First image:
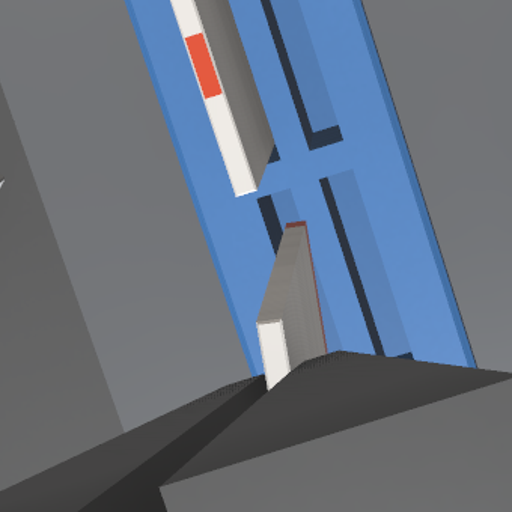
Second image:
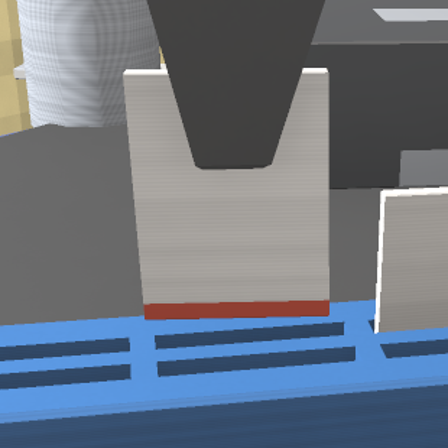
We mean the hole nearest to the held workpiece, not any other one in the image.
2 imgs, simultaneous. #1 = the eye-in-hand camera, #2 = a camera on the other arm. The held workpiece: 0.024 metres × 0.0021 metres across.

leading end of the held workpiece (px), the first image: [314, 328]
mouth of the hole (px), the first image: [309, 303]
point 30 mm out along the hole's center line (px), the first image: [297, 405]
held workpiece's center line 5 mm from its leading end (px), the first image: [311, 345]
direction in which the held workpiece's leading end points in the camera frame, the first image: [0.05, -0.16, 0.99]
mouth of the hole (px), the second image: [252, 335]
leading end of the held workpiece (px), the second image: [237, 315]
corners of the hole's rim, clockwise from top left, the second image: [154, 335], [344, 321], [350, 334], [155, 349]
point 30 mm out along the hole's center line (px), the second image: [249, 114]
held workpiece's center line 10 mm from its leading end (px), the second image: [234, 244]
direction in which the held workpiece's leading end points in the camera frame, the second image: [0.00, 0.91, 0.42]
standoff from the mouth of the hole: 3 mm
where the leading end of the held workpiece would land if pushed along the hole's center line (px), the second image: [238, 336]
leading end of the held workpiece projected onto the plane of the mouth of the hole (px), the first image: [315, 319]
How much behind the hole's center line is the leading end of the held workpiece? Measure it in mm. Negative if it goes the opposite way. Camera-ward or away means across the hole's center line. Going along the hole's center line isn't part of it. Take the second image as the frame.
0
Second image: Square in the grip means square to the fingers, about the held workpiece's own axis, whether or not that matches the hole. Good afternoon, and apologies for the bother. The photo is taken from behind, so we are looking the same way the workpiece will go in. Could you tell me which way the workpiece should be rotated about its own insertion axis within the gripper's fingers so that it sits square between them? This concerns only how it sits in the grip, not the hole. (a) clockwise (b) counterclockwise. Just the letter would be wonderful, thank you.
b
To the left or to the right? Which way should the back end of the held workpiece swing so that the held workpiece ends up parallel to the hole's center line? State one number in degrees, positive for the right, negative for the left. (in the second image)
+1
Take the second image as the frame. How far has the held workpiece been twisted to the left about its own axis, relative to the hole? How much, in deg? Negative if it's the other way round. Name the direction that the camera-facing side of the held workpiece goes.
+9
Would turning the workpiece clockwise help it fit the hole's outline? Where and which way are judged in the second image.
No.
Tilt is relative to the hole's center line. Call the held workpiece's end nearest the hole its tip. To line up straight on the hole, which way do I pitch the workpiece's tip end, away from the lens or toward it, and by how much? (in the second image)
Away from the lens, 2°
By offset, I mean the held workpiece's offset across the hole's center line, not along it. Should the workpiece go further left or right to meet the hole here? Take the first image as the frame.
left
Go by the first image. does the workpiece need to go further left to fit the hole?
yes
